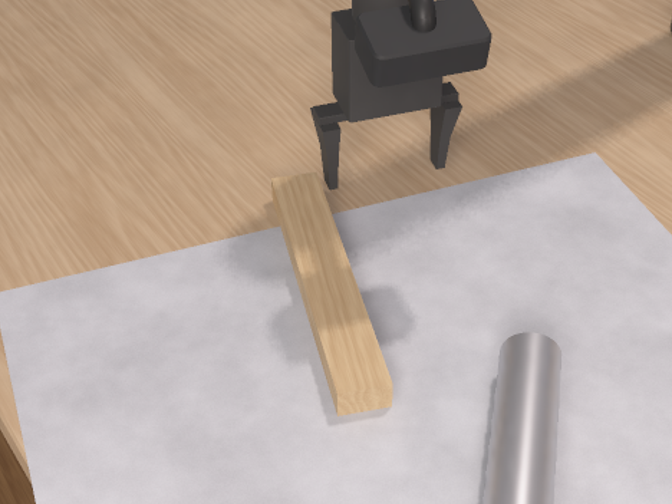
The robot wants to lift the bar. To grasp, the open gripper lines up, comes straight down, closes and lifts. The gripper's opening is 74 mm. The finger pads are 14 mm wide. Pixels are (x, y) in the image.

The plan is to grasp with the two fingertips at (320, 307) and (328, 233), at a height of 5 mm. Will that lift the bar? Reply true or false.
false
